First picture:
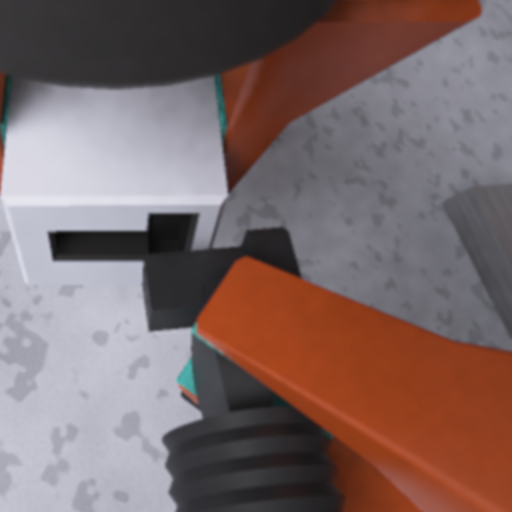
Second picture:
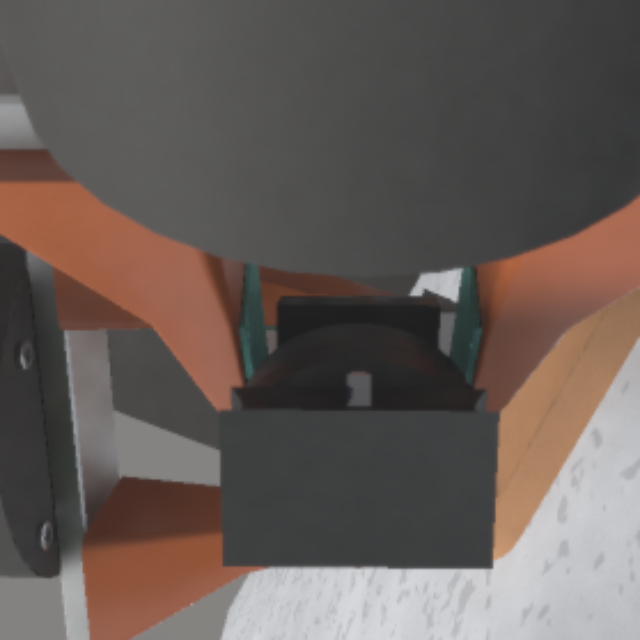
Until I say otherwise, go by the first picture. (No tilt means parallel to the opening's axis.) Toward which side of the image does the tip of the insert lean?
Left
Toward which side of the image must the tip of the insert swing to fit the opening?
Right
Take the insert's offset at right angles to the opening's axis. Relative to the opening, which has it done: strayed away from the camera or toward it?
away
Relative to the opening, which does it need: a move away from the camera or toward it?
toward
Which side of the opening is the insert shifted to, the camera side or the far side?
The far side, 2 mm.
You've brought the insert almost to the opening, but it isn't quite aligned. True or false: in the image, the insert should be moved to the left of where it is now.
True
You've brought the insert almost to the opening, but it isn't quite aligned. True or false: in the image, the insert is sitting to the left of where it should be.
False
